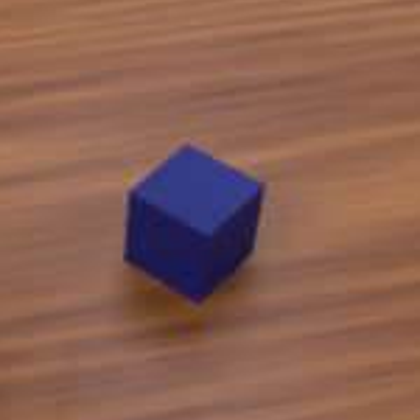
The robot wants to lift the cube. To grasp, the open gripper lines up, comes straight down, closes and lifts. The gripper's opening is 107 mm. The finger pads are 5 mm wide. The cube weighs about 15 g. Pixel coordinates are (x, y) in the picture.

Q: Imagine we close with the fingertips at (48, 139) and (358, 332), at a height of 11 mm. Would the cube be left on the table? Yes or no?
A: No
